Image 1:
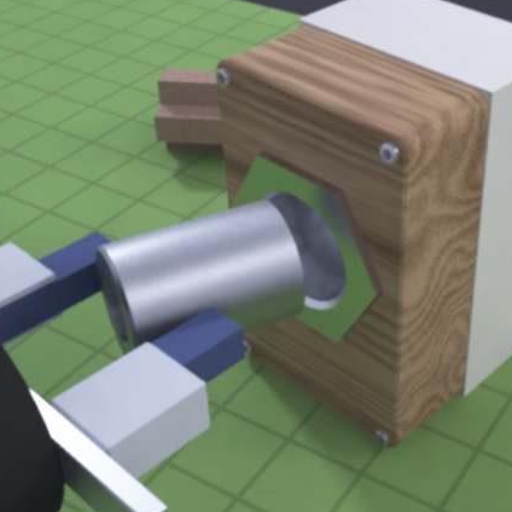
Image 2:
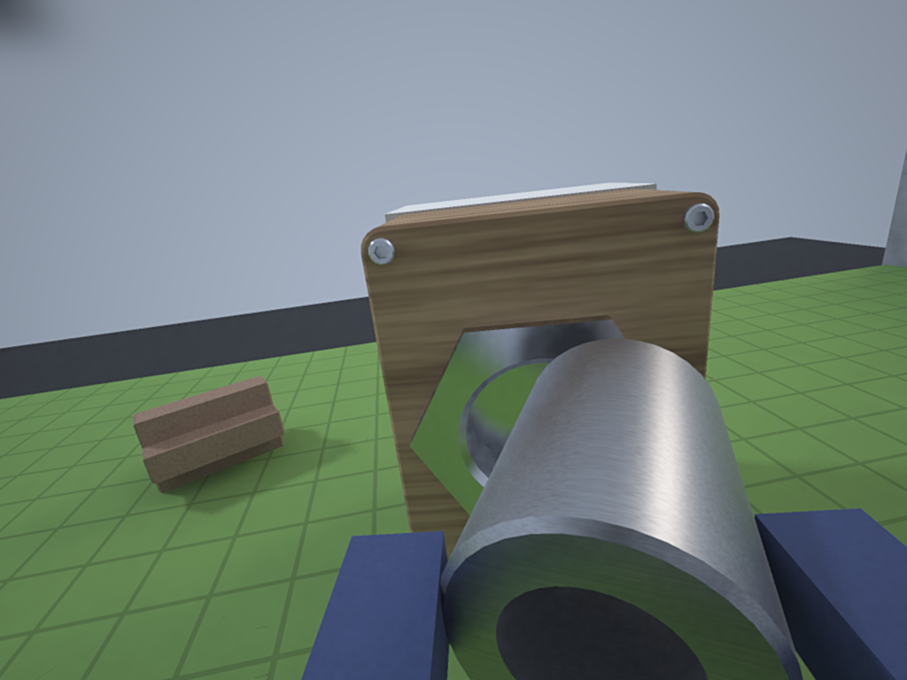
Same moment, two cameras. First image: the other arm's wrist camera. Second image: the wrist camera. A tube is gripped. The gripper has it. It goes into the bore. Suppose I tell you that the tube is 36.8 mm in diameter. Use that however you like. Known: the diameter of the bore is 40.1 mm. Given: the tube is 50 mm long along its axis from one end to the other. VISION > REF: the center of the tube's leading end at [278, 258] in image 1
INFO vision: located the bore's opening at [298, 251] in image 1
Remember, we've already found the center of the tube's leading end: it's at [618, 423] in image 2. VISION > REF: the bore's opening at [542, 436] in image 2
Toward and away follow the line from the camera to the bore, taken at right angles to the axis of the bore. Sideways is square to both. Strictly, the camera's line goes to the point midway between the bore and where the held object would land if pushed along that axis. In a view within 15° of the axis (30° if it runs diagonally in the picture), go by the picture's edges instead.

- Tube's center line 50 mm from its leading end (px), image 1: [117, 308]
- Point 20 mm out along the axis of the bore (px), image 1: [253, 278]
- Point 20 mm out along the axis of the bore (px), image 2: [556, 486]
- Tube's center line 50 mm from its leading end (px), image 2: [594, 662]
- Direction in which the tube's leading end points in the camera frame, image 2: [0.37, -0.35, 0.86]
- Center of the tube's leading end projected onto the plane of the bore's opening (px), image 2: [593, 381]
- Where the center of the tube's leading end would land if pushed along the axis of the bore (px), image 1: [325, 229]

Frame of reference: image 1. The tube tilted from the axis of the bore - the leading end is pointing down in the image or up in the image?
Down

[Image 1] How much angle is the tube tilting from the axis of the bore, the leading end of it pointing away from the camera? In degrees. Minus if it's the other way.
-13.8

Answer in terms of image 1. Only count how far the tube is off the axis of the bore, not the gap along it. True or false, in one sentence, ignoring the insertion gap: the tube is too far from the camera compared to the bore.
False, it is not too far from the camera.

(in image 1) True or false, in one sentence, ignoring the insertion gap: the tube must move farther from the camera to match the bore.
True, it must move farther from the camera.
